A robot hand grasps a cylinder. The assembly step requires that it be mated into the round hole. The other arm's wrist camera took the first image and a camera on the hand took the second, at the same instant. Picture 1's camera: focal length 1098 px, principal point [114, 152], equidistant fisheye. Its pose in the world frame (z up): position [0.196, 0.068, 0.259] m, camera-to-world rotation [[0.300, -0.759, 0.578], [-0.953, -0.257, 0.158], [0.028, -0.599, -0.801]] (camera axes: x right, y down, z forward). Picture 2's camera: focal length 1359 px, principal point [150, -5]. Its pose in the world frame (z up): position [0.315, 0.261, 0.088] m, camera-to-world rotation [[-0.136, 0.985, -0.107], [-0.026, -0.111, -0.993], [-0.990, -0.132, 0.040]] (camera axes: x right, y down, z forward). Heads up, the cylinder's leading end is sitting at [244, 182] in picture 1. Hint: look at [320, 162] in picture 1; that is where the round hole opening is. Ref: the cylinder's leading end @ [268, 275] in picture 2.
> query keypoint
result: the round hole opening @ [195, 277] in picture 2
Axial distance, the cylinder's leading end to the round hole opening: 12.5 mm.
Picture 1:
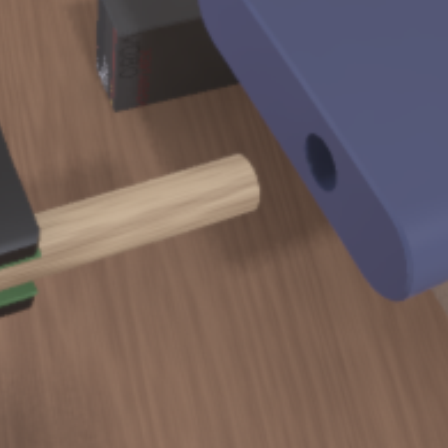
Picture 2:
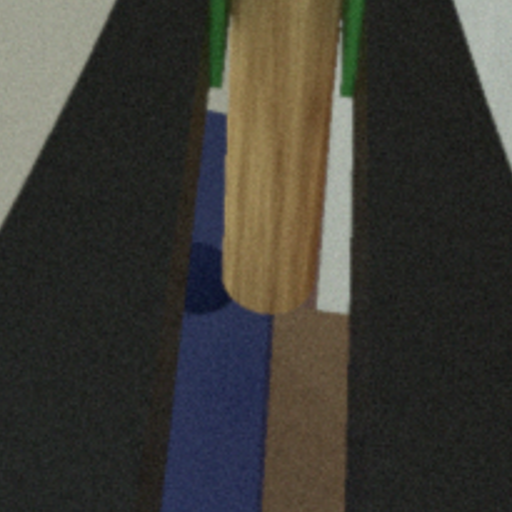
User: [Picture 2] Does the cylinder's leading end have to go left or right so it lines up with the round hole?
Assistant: Left
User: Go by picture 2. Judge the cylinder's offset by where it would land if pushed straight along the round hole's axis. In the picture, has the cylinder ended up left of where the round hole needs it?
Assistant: No
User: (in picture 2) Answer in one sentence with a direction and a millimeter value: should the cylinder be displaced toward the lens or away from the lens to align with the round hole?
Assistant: It should be displaced 6 mm away from the lens.
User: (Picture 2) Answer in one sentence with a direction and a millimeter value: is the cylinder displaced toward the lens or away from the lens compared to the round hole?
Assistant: It is displaced 6 mm toward the lens.
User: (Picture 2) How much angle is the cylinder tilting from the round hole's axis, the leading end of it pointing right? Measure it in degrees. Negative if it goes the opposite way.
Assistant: +5
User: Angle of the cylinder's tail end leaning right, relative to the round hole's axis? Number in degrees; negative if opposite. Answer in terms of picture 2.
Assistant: -5
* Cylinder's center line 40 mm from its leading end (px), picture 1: [66, 237]
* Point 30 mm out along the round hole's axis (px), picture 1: [186, 210]
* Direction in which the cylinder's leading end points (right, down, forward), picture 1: [0.91, -0.26, 0.33]
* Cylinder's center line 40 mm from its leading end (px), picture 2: [282, 61]
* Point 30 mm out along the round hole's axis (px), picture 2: [217, 140]
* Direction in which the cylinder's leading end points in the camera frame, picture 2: [0.02, 0.75, 0.67]
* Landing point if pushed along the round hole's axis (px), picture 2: [257, 328]
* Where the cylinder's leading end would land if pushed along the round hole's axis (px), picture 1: [296, 164]
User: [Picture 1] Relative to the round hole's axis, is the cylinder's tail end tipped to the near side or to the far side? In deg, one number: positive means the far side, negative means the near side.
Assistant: -5
